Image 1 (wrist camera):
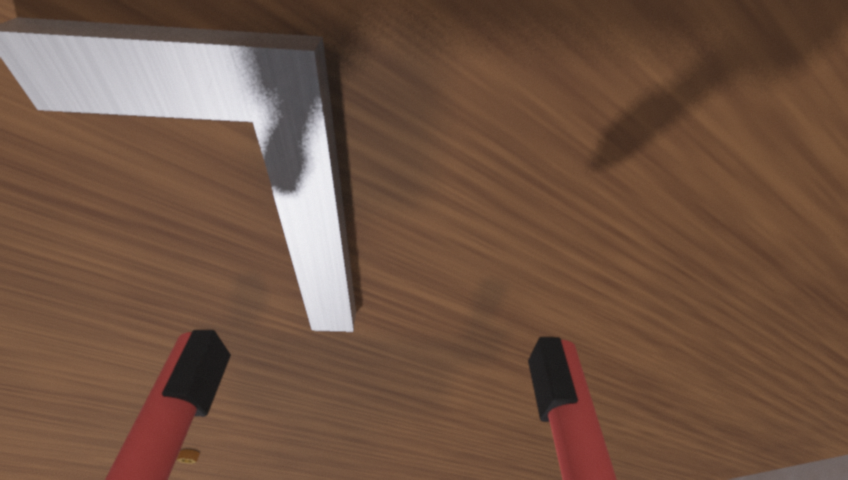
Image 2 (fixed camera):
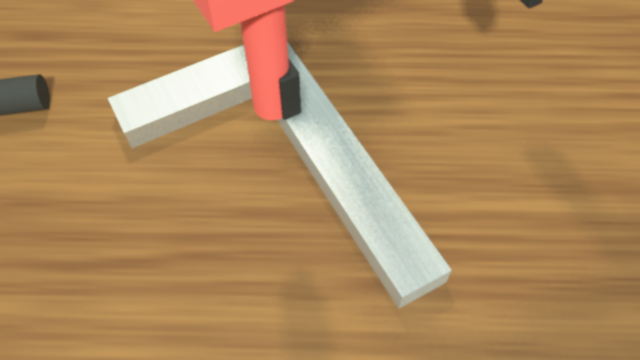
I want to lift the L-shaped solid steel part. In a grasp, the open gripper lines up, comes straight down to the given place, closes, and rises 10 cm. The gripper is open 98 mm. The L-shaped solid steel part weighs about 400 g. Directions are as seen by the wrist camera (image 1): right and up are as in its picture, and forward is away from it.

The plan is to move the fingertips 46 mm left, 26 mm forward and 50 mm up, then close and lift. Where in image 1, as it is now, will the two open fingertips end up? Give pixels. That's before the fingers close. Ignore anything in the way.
[139, 194] and [395, 201]

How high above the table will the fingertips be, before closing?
4 mm

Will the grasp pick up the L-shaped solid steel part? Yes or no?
Yes

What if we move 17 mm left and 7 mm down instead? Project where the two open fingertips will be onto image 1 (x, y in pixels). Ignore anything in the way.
[170, 365] and [479, 371]

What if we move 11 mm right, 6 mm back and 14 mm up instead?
[249, 302] and [574, 310]

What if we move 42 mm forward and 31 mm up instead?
[276, 242] and [504, 248]

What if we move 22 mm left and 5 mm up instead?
[155, 325] and [463, 332]

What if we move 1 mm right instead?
[228, 342] and [536, 348]

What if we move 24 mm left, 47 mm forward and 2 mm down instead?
[227, 318] and [449, 322]

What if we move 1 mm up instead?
[223, 338] and [531, 344]
